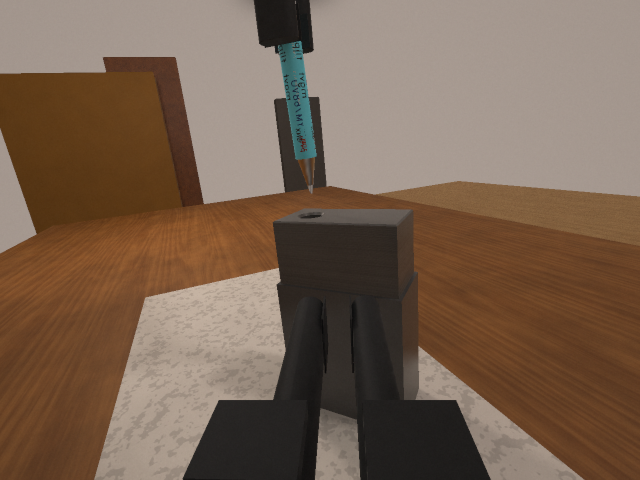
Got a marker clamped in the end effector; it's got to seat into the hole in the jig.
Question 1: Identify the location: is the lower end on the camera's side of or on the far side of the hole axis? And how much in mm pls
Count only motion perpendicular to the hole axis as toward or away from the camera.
Can't tell exactly from this view: probably between 9.0 mm to the far side and 23.0 mm to the far side. I'd look again from closer, or from another side.

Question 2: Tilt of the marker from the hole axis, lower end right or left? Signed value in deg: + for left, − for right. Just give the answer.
-3

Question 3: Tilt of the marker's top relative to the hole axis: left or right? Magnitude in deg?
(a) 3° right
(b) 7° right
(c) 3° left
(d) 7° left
c

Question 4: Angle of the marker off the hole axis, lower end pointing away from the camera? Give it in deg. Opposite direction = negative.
+5
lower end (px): [311, 193]
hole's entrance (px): [311, 215]
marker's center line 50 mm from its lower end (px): [300, 116]
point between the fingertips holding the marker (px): [288, 47]
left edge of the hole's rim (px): [299, 216]
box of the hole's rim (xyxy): [299, 212, 323, 217]
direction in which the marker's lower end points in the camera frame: [0.13, 0.92, 0.36]
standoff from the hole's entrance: 12.7 mm
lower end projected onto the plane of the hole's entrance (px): [313, 211]
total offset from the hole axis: 12.0 mm
